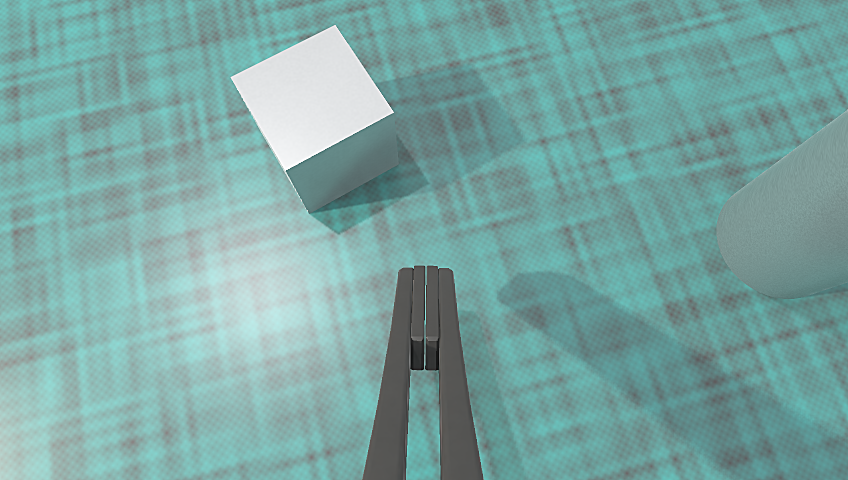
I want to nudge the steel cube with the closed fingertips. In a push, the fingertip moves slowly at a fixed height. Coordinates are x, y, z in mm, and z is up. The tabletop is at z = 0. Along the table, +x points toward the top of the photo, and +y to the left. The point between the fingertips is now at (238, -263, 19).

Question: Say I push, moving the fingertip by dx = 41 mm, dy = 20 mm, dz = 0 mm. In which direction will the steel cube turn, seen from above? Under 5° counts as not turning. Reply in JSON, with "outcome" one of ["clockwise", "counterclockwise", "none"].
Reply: {"outcome": "counterclockwise"}
